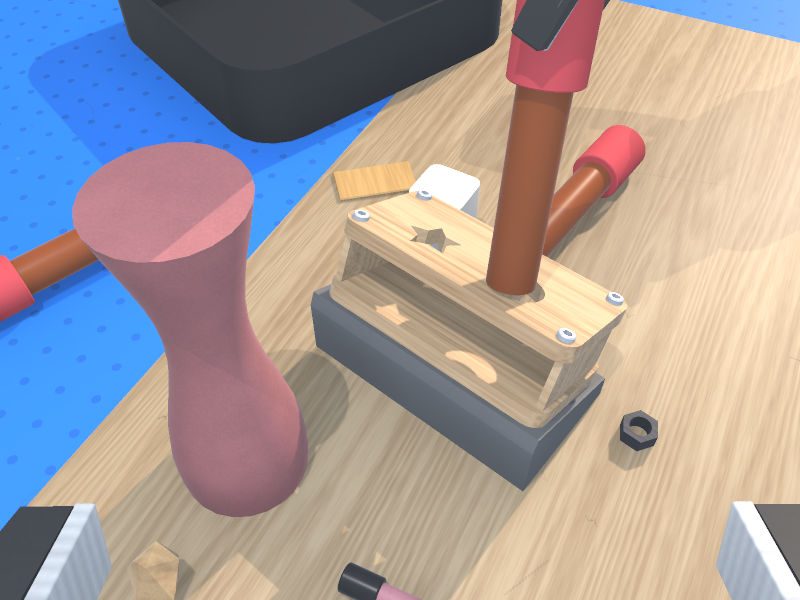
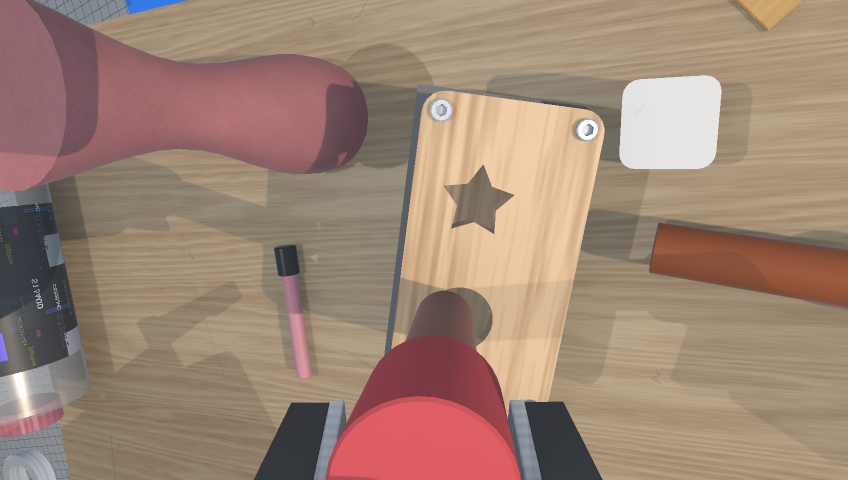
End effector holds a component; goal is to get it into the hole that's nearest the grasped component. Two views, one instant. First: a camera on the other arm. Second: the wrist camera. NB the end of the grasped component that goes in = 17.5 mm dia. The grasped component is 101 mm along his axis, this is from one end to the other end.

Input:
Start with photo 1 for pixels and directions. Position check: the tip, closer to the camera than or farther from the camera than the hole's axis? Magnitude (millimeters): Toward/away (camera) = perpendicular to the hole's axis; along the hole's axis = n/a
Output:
closer, 4.2 mm

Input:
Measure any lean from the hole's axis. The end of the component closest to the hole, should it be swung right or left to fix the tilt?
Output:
It should be swung left.

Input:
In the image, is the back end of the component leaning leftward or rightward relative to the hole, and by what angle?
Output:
Leftward, 9°

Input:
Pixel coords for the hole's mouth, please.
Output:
(516, 285)

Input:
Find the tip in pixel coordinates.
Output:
(510, 282)

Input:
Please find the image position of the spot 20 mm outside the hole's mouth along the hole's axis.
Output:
(535, 236)

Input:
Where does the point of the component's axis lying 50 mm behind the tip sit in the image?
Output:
(534, 145)

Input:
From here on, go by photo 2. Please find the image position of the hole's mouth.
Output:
(458, 319)

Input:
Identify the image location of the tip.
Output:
(444, 318)

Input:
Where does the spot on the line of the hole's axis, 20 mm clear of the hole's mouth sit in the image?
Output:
(463, 346)

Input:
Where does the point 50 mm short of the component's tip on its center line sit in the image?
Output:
(437, 368)

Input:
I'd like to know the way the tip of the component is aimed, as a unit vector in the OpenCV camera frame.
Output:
[0.07, -0.10, 0.99]

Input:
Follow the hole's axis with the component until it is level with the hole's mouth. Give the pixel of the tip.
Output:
(443, 315)

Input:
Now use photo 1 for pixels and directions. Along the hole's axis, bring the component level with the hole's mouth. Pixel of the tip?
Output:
(508, 288)
